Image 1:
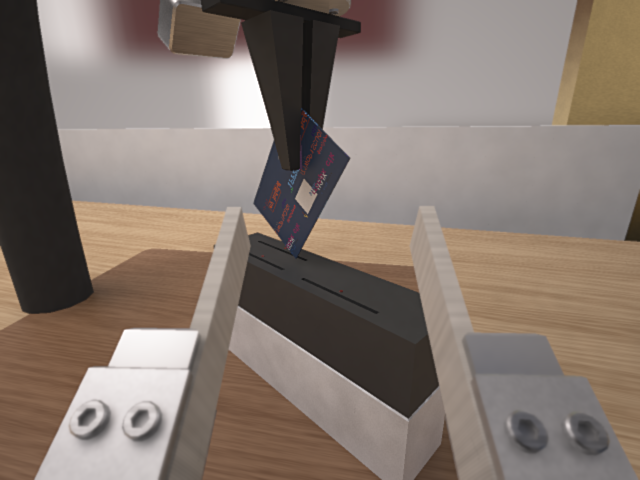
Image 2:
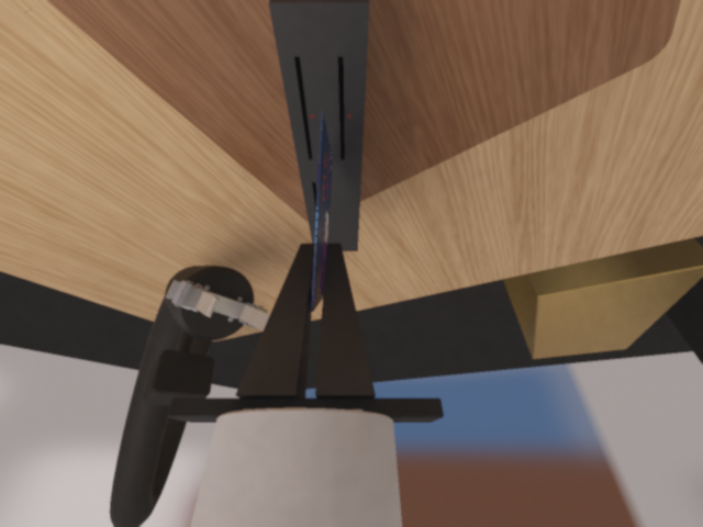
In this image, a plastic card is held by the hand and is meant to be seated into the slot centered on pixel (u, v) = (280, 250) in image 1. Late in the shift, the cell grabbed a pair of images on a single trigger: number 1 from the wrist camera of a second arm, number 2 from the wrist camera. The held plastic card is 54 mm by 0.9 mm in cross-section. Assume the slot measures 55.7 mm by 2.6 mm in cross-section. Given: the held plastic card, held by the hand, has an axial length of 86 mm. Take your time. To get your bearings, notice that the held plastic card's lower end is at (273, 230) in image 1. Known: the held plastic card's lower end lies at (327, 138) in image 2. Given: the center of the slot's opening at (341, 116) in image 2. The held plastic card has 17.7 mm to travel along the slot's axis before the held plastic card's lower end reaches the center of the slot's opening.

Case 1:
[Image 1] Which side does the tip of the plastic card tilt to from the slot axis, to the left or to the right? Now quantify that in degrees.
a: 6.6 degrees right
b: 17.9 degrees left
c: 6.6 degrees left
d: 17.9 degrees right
b
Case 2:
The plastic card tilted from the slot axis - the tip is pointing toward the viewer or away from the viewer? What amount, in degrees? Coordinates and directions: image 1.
away, 30.7 degrees
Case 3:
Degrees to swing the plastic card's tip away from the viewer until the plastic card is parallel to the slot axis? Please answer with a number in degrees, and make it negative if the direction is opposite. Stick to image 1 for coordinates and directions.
-30.7
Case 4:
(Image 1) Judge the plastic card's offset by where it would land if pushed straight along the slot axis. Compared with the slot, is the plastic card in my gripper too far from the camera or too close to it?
It's too close to the camera.
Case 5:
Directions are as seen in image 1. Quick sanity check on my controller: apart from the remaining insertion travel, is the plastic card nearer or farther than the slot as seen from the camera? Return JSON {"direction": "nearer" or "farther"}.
{"direction": "nearer"}
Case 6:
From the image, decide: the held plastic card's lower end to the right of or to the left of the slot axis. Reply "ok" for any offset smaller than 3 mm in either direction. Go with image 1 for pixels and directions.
left
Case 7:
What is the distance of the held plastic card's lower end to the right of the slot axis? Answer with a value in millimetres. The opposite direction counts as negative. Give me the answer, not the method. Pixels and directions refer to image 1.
-4
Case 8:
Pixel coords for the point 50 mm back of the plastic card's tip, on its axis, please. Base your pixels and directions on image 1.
(296, 176)
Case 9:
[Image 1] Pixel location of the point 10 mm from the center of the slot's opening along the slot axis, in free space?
(280, 237)
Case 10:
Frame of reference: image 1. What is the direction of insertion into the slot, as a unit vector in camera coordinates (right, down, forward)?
[0.02, 0.94, 0.34]
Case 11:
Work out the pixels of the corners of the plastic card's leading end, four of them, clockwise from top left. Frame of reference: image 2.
(321, 112), (323, 112), (332, 156), (331, 156)
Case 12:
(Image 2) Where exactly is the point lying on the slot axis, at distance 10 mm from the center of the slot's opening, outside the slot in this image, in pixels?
(341, 126)
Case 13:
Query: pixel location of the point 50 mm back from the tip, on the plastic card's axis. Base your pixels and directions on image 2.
(323, 233)
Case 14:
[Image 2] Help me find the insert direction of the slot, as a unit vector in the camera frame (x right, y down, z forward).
[0.00, -0.83, 0.56]
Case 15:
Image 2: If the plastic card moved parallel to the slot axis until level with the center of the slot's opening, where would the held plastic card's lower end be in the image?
(329, 120)
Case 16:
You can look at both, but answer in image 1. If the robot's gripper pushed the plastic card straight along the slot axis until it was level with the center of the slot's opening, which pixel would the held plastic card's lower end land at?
(275, 253)
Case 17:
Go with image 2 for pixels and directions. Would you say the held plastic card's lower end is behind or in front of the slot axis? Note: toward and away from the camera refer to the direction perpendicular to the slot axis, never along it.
behind
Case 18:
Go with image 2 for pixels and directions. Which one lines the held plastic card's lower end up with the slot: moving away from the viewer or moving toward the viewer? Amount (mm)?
toward, 3 mm
